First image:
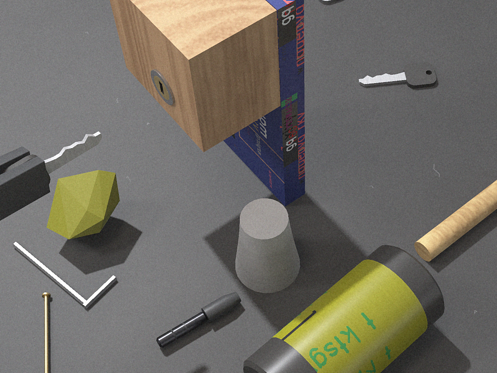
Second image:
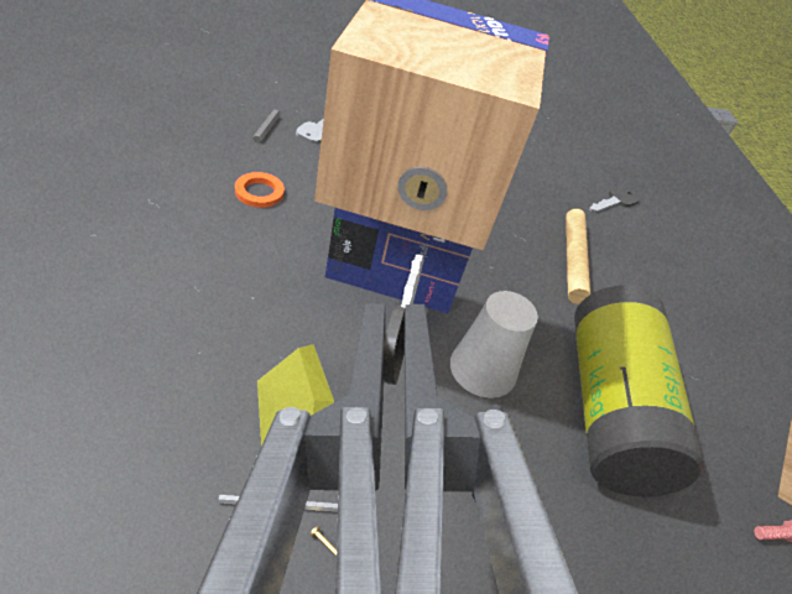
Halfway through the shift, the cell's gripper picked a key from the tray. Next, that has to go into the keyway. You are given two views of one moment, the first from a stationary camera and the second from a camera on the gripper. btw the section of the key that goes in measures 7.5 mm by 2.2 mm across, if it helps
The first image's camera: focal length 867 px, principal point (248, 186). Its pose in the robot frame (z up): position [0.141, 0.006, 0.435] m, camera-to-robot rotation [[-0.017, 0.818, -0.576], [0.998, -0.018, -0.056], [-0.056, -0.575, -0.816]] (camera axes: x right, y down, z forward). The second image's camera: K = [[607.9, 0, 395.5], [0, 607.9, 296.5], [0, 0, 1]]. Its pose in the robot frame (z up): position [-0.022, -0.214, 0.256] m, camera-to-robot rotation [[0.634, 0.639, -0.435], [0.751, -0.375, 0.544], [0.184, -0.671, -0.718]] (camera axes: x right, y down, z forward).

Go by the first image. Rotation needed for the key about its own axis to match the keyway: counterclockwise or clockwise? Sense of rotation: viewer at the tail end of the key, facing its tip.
Clockwise
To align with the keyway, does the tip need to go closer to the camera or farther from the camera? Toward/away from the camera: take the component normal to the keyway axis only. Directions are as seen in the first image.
Farther
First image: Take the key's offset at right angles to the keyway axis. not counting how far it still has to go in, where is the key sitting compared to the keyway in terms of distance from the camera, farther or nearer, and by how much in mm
nearer, 4.4 mm
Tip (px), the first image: (100, 134)
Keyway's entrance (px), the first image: (161, 87)
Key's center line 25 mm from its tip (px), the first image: (55, 161)
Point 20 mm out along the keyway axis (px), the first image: (127, 107)
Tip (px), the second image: (419, 257)
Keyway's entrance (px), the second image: (422, 189)
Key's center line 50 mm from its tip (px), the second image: (388, 369)
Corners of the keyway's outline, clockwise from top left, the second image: (420, 180), (428, 182), (423, 199), (416, 197)
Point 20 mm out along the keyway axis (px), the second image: (412, 220)
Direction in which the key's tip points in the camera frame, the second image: [0.20, -0.70, 0.69]
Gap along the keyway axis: 39.1 mm
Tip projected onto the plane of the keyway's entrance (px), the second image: (438, 193)
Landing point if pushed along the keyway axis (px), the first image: (168, 95)
